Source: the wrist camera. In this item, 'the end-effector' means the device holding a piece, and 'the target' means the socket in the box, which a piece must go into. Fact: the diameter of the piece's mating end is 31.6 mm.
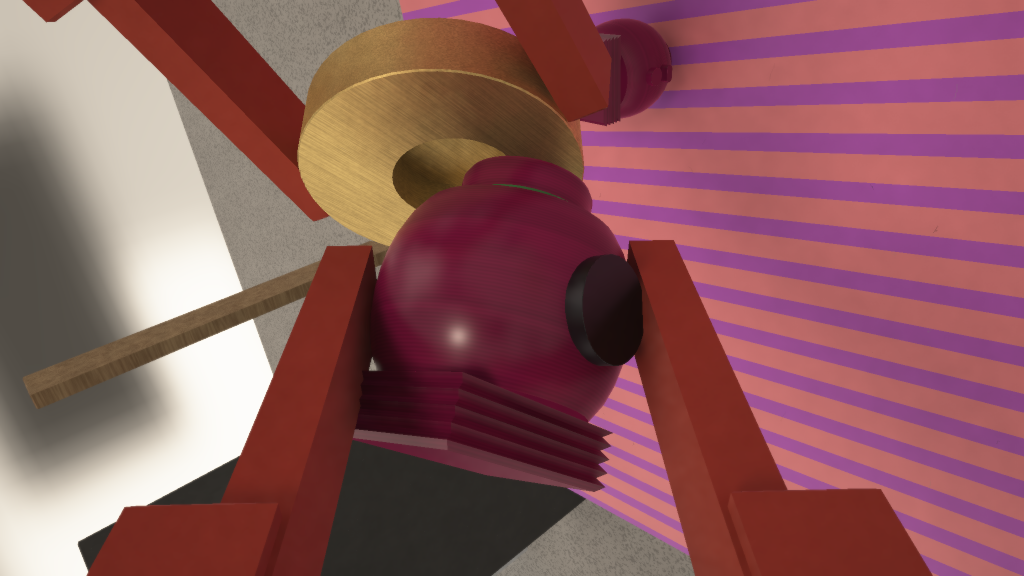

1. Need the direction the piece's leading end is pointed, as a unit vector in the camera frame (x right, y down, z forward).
[0.19, -0.93, 0.32]

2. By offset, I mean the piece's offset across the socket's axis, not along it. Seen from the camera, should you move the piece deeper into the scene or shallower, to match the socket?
Deeper

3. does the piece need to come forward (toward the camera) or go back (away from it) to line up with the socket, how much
back, 5.3 mm

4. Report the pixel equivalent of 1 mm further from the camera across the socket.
2.5

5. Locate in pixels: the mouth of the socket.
(456,181)

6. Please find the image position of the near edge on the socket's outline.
(452,138)

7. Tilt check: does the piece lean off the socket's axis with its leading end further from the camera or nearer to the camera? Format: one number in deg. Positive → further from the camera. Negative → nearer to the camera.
-11

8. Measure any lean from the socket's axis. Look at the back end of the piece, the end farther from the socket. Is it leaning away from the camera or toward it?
Away

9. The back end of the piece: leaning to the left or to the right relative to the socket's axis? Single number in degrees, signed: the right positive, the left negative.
-12

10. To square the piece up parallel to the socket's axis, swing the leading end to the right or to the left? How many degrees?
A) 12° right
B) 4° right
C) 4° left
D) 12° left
D

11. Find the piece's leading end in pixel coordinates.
(528,188)

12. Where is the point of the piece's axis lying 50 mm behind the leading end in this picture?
(485,390)

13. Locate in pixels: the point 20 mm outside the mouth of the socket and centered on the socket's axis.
(454,248)

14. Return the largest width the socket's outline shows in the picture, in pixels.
127 px

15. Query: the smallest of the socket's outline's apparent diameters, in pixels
80 px

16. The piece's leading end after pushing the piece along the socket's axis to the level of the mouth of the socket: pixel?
(527,167)

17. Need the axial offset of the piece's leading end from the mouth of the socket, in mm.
6.6 mm
